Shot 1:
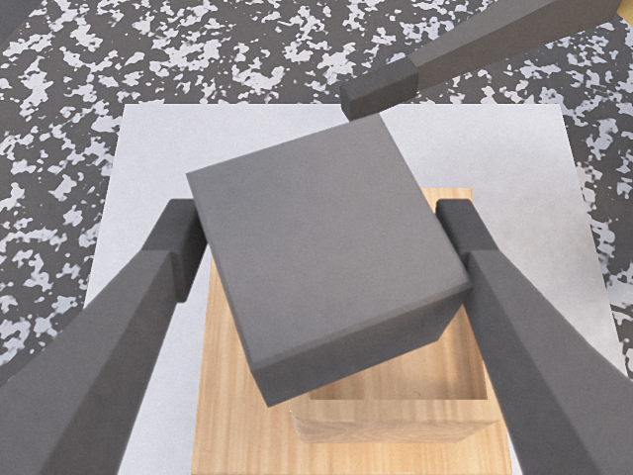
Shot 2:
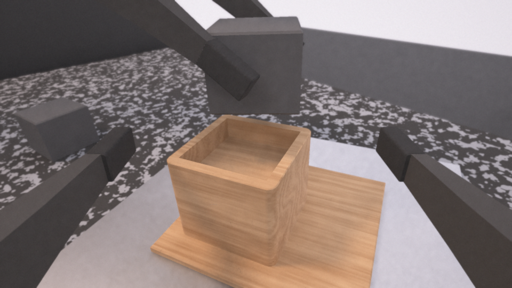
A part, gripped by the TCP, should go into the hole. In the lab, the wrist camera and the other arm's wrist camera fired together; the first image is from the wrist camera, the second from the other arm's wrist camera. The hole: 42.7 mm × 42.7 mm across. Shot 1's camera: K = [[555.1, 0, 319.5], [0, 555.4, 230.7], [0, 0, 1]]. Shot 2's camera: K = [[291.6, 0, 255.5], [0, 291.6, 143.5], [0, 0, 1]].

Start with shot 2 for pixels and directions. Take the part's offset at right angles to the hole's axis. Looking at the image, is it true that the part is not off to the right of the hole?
No
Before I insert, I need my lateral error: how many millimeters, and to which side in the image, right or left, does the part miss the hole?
8 mm, right
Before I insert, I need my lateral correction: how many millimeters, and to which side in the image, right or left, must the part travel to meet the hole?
8 mm, left
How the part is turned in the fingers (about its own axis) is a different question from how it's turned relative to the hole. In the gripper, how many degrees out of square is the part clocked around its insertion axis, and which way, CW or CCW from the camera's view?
21° CCW
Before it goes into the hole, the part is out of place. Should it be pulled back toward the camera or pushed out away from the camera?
Pulled back
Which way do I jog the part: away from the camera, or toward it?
toward
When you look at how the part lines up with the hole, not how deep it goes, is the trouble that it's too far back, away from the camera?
Yes
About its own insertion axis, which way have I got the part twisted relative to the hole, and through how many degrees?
Counterclockwise, through 21 degrees.
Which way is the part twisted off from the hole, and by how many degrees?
Counterclockwise, 21°
